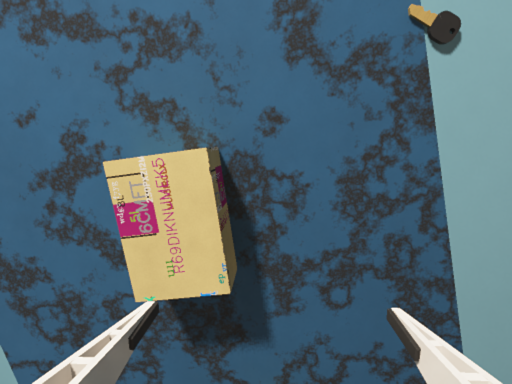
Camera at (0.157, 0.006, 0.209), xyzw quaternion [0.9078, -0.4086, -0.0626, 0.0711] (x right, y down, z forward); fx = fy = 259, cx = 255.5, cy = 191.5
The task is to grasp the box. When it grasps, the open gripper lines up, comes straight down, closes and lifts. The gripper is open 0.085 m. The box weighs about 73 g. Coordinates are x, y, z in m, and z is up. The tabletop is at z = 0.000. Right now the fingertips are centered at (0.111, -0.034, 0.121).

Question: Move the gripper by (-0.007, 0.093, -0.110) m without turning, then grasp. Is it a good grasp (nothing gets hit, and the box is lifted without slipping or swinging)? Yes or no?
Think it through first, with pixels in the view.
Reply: Open fingertips: (120, 151) and (229, 150)
Their height above the table: 0.011 m
Way in: clear.
The fingers overlap it by 0.027 m from their tips.
They meet a corner or a slope.
That's too steep for friction to hold.
Answer: No

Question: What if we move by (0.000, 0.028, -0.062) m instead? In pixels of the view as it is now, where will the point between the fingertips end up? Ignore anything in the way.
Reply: (235, 216)

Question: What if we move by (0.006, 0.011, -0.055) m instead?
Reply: (262, 231)
